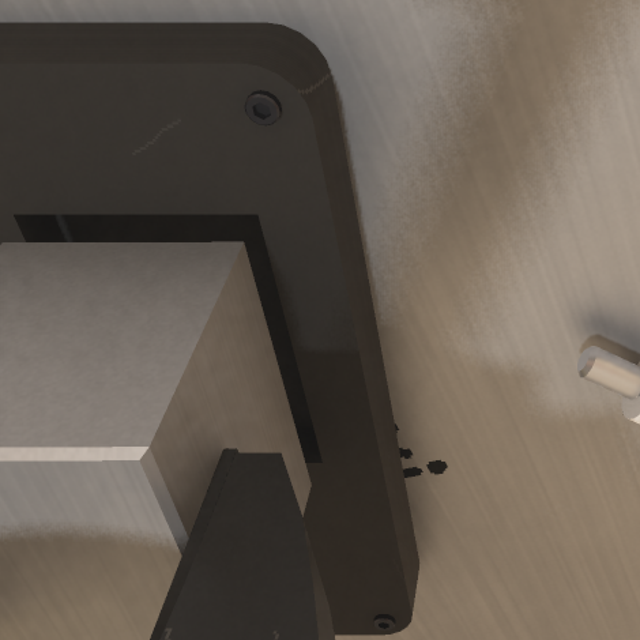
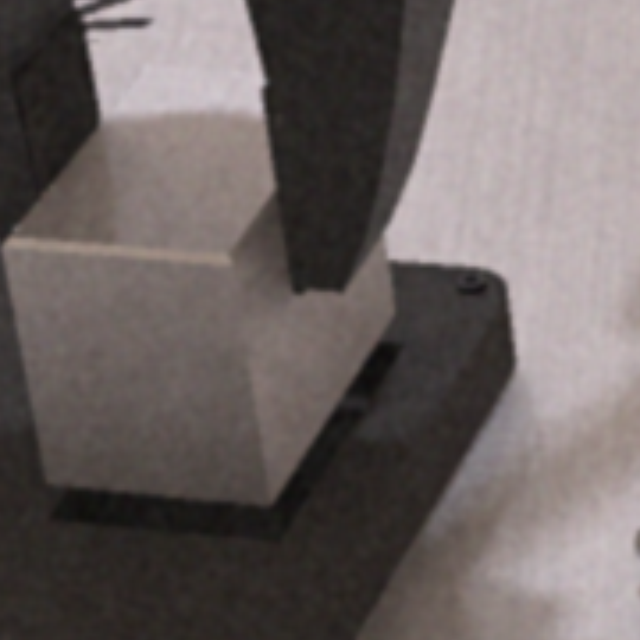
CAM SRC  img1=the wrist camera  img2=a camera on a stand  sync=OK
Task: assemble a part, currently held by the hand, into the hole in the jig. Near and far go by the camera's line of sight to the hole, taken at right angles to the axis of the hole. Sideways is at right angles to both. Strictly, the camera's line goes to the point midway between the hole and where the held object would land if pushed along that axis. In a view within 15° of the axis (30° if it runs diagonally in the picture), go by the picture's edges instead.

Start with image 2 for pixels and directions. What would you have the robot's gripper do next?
It's lined up and straight, so slide it straight in.

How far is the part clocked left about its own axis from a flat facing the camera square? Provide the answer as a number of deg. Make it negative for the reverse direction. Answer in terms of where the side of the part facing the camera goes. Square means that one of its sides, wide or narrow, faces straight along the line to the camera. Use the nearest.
+26

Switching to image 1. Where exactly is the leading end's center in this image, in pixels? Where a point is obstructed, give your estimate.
[176, 373]

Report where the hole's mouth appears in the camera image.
[185, 352]

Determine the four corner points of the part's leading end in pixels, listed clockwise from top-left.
[15, 244], [240, 243], [305, 476], [125, 477]

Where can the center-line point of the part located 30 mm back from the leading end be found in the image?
[95, 544]

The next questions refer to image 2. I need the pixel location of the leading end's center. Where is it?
[226, 402]

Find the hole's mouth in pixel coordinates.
[231, 429]

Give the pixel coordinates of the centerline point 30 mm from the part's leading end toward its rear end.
[194, 203]

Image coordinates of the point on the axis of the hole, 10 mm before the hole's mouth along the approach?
[220, 364]

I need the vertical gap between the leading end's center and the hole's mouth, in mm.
4 mm

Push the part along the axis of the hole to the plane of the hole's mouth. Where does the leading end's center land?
[231, 429]

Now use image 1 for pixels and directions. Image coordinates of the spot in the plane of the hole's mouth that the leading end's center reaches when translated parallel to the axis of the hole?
[185, 353]

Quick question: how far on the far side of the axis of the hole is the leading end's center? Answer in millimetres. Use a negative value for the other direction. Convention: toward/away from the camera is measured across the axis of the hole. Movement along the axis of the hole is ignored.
0
